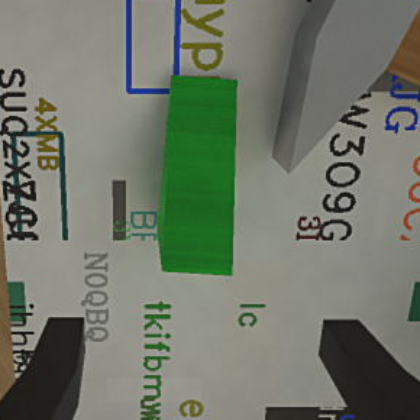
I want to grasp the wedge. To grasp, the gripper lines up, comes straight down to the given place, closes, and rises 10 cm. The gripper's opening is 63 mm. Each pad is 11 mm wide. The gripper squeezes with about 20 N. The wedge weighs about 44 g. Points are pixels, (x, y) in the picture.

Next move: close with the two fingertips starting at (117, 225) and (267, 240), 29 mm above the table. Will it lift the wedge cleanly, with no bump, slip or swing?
Yes.
